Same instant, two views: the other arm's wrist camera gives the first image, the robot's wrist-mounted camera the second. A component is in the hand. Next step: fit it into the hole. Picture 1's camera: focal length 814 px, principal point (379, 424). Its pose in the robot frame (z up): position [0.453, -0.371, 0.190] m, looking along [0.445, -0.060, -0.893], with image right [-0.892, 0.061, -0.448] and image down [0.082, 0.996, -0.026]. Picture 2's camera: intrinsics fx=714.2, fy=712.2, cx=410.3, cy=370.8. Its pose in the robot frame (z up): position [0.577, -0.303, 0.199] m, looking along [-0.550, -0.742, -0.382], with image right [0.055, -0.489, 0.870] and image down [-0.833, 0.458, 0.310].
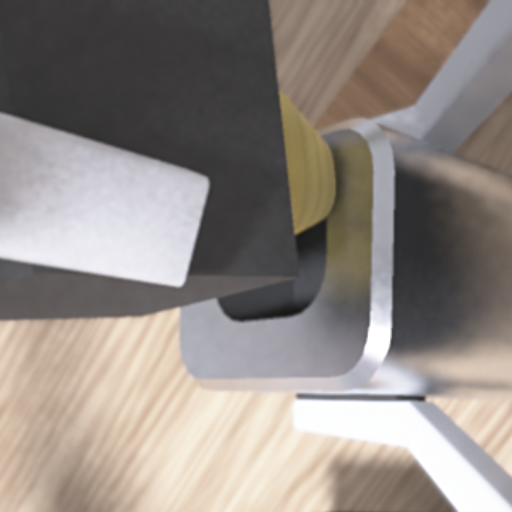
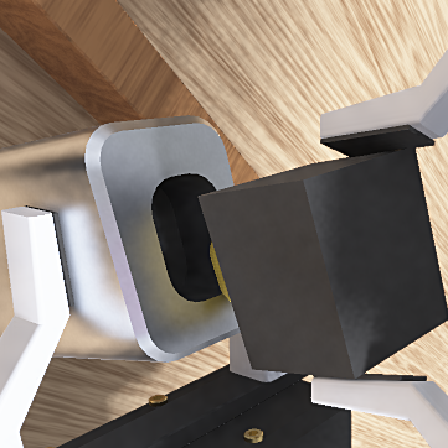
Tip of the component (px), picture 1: (297, 186)
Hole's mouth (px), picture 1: (266, 253)
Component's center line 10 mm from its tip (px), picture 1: (234, 179)
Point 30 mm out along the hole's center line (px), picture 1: (55, 213)
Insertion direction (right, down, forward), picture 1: [0.70, 0.00, 0.71]
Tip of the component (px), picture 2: (234, 265)
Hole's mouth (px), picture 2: (196, 238)
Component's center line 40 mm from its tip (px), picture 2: (371, 259)
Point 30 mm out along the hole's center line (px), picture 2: (308, 228)
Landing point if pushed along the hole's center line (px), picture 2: (231, 265)
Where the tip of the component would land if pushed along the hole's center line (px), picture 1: (302, 187)
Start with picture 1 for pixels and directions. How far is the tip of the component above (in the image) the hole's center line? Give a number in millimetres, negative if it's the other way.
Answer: +9.6
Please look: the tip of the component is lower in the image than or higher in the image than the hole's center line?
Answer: Higher
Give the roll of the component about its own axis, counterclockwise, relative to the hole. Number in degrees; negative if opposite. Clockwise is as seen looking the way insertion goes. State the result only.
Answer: +3
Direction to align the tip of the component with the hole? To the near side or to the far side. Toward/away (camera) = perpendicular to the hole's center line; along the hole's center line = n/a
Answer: Far side
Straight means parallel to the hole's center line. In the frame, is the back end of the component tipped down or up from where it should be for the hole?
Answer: down
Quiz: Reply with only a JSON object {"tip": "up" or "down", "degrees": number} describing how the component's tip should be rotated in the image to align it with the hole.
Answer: {"tip": "down", "degrees": 7}
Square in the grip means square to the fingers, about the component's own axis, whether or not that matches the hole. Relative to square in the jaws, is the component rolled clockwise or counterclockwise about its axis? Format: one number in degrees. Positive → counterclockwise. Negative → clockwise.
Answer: +25
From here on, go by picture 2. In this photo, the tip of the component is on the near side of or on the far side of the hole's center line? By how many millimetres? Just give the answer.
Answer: Far side, 9.0 mm
